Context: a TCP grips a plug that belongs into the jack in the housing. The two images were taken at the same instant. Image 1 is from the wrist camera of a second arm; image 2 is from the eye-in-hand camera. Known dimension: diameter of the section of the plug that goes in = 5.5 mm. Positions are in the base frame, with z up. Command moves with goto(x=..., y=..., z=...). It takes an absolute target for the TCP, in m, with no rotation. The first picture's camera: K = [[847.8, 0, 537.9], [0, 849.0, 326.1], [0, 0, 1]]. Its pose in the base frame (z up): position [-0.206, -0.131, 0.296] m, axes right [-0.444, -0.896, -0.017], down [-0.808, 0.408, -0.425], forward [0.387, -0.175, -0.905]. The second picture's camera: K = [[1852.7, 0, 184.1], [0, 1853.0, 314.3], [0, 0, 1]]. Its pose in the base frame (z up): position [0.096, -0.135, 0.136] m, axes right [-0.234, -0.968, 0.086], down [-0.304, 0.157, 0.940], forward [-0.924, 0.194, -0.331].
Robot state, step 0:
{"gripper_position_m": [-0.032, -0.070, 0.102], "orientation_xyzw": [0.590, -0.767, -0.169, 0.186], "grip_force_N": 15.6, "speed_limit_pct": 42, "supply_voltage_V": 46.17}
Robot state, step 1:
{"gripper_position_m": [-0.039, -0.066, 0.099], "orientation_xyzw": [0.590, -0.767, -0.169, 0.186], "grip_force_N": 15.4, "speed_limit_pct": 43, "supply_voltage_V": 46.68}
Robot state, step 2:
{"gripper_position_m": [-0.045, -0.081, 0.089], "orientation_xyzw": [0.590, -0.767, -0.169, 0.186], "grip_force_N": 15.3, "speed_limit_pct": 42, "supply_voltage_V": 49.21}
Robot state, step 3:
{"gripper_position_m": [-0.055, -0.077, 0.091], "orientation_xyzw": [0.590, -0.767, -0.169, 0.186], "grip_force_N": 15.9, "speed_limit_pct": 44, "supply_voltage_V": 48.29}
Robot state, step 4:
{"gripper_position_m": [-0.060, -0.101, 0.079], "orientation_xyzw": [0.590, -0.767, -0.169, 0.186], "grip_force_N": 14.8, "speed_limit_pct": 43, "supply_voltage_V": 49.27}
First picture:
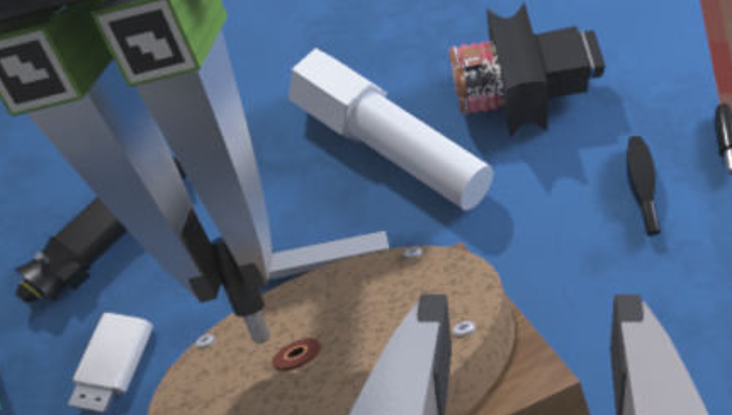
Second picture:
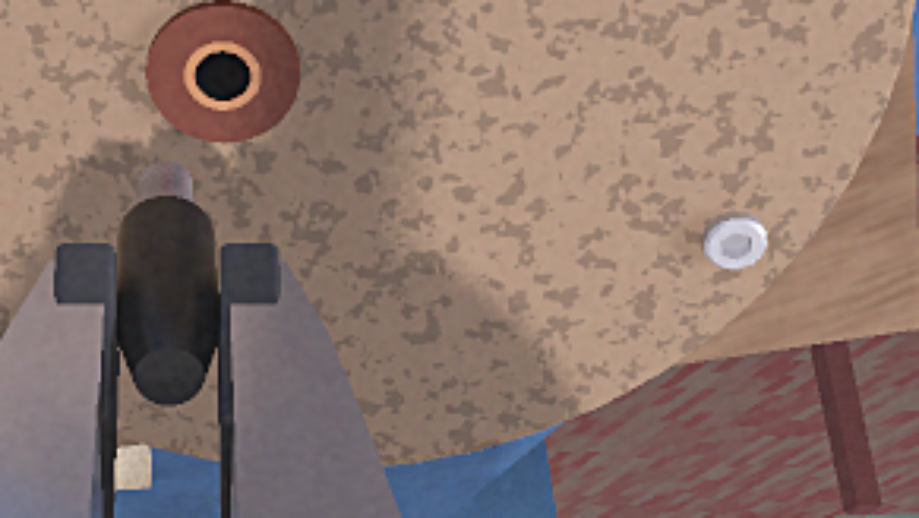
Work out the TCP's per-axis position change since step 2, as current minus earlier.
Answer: [-0.015, -0.020, -0.010]

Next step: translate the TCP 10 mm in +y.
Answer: goto(x=-0.060, y=-0.091, z=0.079)
